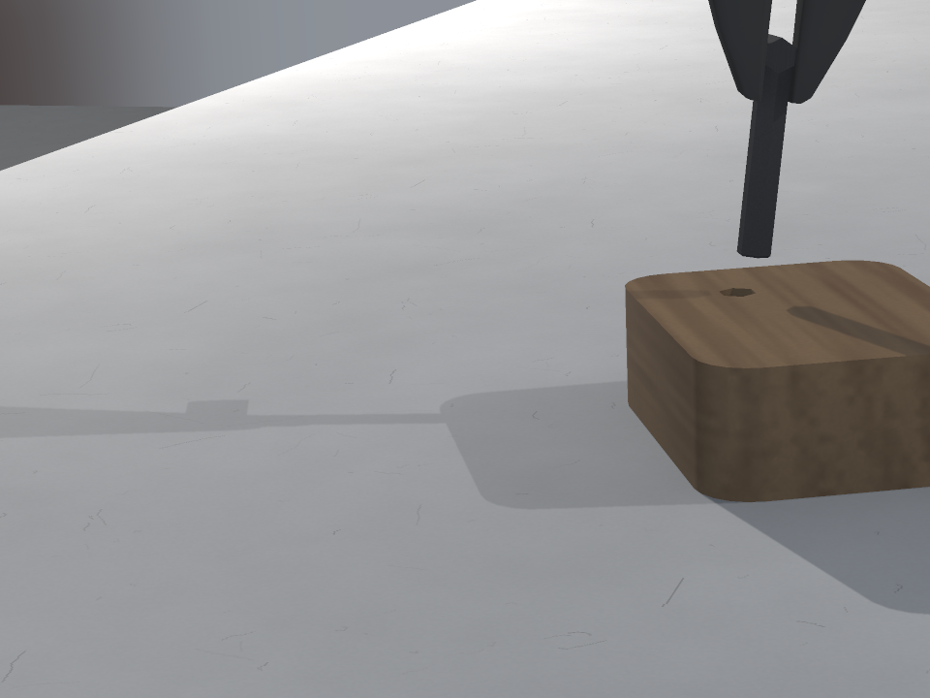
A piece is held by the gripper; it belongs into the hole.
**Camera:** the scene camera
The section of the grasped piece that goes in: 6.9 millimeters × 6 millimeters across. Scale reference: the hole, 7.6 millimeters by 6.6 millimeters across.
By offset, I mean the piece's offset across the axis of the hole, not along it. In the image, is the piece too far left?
No
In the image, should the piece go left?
Yes
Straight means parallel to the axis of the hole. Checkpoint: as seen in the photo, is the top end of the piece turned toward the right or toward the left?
right
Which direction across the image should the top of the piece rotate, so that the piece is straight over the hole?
Left
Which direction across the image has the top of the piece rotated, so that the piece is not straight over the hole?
Right
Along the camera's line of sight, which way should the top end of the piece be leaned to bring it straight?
Toward the camera
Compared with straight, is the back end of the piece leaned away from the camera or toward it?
Away from the camera
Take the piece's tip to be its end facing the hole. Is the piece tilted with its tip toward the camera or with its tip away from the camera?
It's tilted 4.2° with its tip toward the camera.
